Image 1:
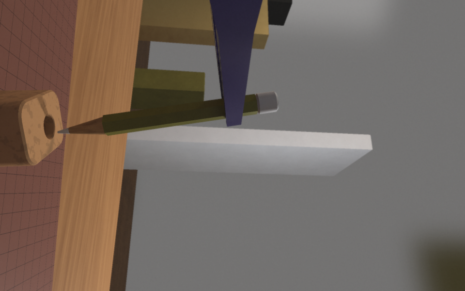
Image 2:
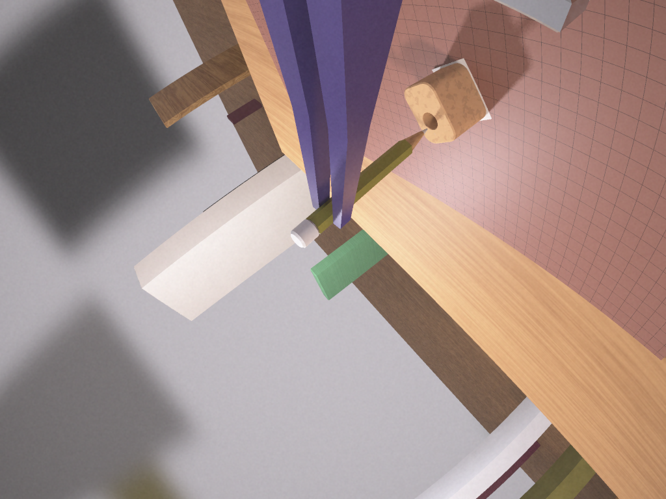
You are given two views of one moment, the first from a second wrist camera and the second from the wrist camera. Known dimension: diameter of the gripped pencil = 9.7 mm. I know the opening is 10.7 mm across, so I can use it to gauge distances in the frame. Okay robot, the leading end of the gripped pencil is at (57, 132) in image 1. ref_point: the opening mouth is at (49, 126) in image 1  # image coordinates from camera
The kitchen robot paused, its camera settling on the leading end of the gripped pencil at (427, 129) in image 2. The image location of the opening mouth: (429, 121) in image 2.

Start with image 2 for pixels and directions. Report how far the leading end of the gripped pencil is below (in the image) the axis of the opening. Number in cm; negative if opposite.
+0.3
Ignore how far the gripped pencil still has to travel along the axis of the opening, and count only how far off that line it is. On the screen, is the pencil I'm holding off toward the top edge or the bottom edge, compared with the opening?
bottom
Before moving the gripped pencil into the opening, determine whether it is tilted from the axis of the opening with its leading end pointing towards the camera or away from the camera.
away
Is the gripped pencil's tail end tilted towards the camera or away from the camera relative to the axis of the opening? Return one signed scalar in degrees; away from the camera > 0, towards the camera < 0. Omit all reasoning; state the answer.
-6
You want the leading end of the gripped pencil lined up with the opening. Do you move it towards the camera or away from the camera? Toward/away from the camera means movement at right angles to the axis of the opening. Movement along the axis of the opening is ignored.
towards
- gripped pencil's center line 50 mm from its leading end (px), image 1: (168, 116)
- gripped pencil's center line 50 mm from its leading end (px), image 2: (371, 175)
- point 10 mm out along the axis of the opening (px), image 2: (418, 129)
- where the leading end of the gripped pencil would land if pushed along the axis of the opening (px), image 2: (428, 127)
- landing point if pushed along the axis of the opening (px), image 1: (54, 132)
